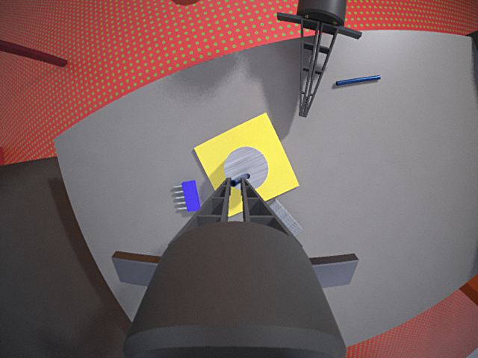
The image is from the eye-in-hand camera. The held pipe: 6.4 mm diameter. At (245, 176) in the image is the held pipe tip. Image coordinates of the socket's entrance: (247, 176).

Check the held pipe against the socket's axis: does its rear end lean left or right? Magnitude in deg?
5.3° left
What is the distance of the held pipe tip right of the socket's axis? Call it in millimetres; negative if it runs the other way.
-2.7
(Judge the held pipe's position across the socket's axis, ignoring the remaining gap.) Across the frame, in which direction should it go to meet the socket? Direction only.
right
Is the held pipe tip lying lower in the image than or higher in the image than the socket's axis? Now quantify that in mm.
0.2 mm higher
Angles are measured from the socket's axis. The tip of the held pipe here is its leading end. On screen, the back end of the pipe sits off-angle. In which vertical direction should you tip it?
Down
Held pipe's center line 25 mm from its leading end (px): (242, 178)
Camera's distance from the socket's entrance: 25.4 cm
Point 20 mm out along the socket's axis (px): (246, 179)
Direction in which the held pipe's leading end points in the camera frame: [0.16, -0.09, 0.98]
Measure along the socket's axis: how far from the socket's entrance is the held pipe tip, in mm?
Can't tell exactly when looking along the axis: about 0 to 22 mm. A side view would settle it.
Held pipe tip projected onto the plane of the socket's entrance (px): (245, 176)
